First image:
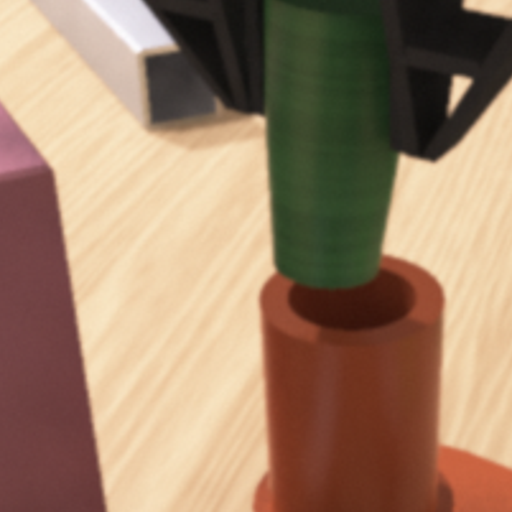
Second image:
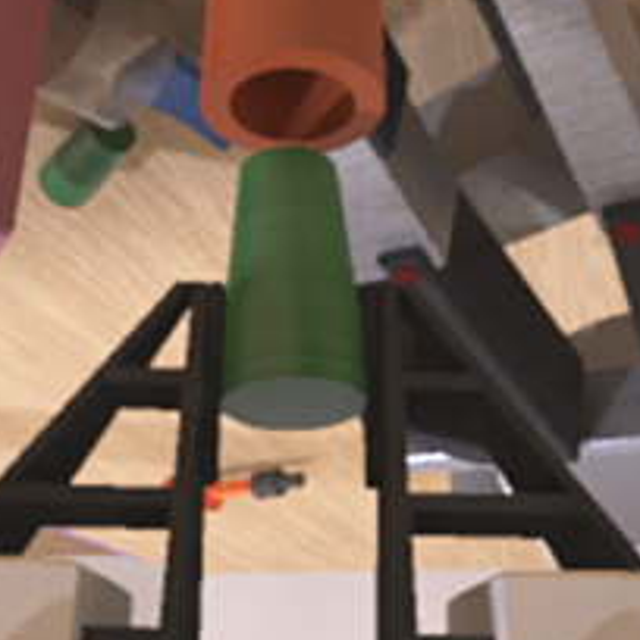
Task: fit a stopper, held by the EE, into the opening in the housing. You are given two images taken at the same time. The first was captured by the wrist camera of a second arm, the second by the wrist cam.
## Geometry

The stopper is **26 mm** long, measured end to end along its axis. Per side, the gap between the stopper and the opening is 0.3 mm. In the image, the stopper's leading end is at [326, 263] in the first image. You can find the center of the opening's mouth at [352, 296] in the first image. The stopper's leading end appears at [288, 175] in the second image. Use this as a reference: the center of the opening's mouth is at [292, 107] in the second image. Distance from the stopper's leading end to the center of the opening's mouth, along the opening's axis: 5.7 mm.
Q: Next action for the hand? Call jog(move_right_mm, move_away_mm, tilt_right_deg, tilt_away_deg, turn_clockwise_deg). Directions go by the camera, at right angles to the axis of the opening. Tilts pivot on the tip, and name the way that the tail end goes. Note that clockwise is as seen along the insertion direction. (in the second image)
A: jog(0.3, -4.2, -2, 4, 0)
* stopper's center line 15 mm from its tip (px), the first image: [335, 113]
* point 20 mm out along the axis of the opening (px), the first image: [350, 107]
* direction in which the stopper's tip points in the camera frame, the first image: [-0.08, 0.82, 0.57]
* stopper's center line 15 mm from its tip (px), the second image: [291, 302]
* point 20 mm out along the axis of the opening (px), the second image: [288, 283]
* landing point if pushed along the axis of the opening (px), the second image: [289, 129]
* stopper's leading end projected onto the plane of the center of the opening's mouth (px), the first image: [327, 313]
